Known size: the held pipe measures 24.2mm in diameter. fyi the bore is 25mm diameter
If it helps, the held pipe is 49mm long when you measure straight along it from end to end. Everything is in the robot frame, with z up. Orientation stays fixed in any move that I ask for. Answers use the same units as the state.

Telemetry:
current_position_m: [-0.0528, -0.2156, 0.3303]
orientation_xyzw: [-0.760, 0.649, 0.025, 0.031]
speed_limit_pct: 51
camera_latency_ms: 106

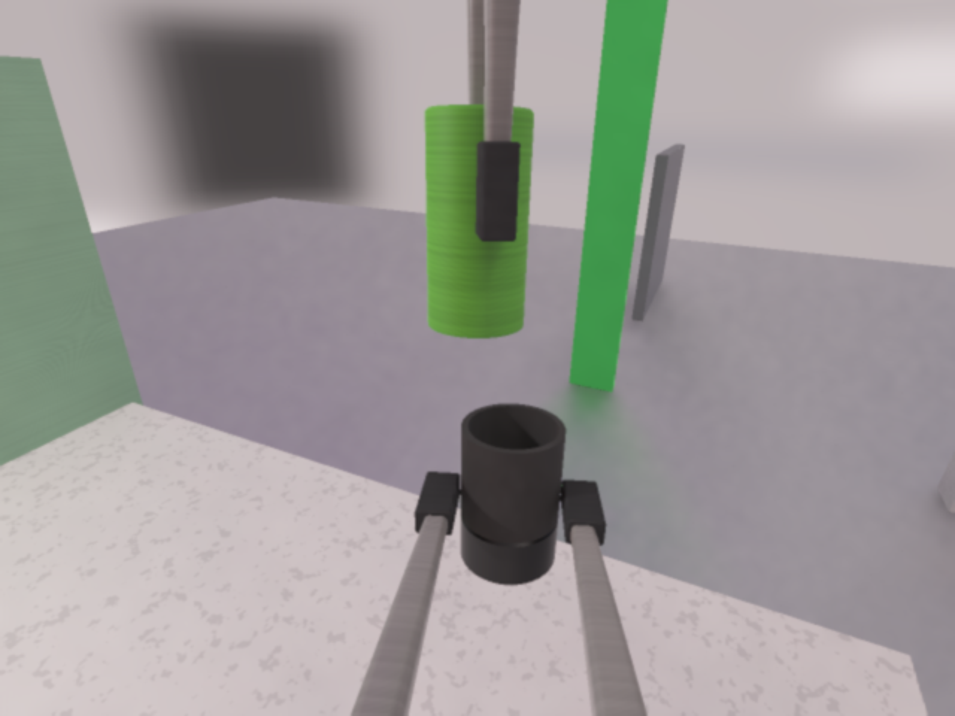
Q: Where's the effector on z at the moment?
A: 0.3303
